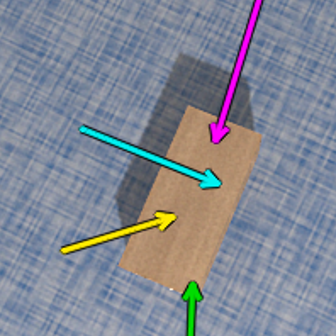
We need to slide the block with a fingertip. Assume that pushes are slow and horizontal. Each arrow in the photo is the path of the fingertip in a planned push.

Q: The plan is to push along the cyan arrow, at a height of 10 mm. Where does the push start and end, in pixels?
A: From (82, 128) to (217, 183)

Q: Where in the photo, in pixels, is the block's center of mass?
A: (193, 206)

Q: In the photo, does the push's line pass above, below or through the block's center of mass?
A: Above it

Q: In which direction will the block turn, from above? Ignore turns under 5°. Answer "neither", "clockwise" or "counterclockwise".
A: clockwise
